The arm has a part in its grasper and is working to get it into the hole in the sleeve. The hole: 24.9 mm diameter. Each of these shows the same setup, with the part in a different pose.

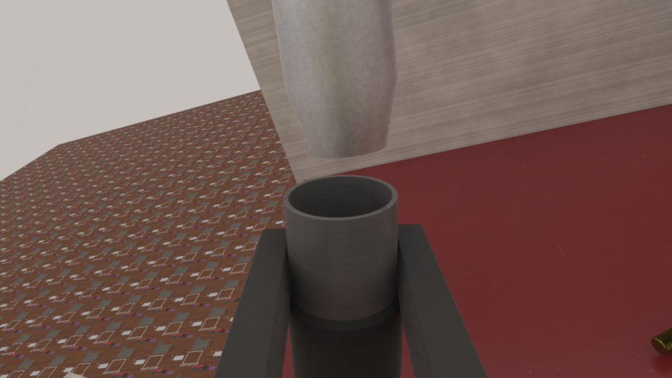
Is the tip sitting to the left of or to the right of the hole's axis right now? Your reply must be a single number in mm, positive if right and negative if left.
2.5
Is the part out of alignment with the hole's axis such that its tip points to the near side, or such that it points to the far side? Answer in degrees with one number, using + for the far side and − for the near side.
-6
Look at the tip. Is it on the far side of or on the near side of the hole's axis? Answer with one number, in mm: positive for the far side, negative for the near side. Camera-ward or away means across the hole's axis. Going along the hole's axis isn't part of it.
-3.2
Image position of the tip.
(349, 148)
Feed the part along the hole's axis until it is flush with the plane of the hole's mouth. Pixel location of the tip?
(350, 200)

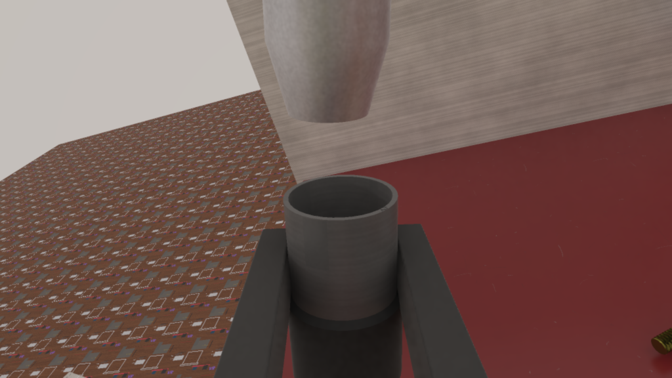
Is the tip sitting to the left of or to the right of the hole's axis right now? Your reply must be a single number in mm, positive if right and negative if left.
-1.8
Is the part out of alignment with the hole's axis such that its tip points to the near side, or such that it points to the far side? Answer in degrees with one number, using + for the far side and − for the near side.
1
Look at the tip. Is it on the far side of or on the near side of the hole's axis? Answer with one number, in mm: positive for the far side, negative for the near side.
-7.1
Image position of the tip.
(328, 112)
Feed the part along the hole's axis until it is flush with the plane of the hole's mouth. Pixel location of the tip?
(332, 207)

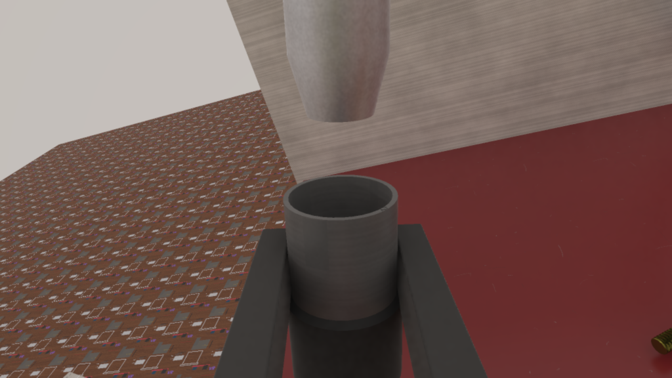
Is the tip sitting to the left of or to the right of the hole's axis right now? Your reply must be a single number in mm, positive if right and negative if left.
0.8
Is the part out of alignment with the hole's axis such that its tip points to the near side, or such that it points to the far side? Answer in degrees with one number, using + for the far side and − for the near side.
0
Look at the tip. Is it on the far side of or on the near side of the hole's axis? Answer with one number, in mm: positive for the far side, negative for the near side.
11.7
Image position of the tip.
(340, 113)
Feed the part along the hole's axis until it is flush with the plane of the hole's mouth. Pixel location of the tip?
(342, 177)
